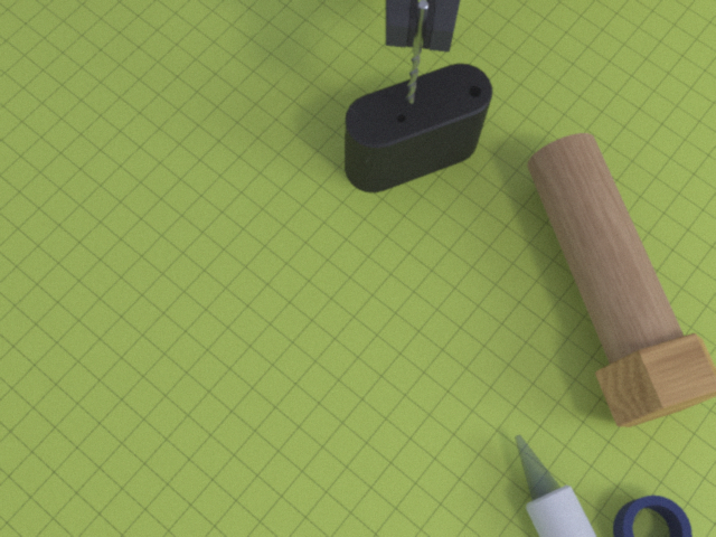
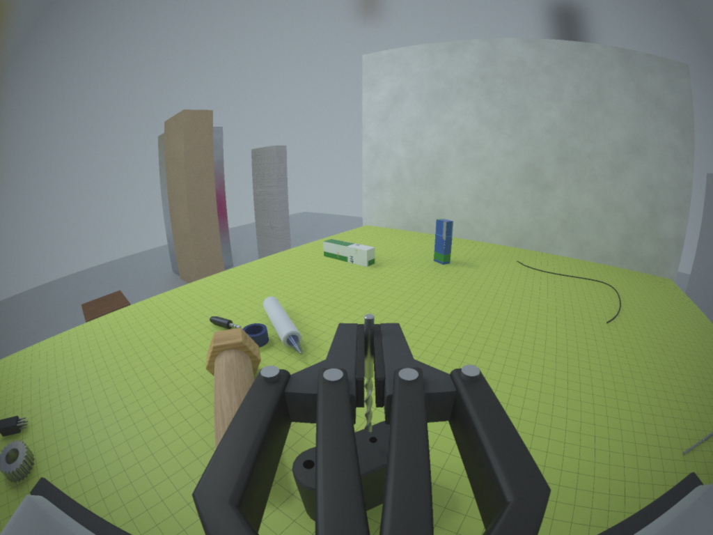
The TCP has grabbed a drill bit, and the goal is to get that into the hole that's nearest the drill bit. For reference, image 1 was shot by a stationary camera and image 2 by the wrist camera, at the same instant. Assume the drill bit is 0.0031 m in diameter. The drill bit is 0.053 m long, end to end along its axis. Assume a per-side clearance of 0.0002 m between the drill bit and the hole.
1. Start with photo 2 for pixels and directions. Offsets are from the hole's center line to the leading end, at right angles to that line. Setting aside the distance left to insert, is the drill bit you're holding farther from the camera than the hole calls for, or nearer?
Nearer

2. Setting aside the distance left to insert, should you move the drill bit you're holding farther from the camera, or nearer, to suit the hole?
Farther

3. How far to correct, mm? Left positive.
-2.1 mm

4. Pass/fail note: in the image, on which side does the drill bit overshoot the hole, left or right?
Left

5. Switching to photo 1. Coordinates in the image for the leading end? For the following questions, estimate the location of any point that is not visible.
x=409, y=100

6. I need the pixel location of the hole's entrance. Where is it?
x=401, y=118

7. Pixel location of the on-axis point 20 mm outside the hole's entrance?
x=405, y=87

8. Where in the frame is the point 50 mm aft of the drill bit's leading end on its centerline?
x=422, y=10

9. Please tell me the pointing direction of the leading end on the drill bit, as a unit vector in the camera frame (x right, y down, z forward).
[-0.02, 0.34, 0.94]

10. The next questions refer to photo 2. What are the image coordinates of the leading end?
x=368, y=430

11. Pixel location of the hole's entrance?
x=373, y=439

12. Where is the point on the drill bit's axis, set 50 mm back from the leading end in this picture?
x=369, y=324

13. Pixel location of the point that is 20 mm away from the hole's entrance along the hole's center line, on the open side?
x=374, y=408

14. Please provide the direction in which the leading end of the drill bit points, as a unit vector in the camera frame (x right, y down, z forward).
[0.00, 0.95, 0.33]

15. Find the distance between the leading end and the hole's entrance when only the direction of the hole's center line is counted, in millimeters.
9.1 mm

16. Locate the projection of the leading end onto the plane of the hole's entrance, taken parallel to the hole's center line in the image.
x=368, y=443

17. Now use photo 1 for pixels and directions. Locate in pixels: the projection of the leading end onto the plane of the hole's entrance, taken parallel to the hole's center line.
x=407, y=113
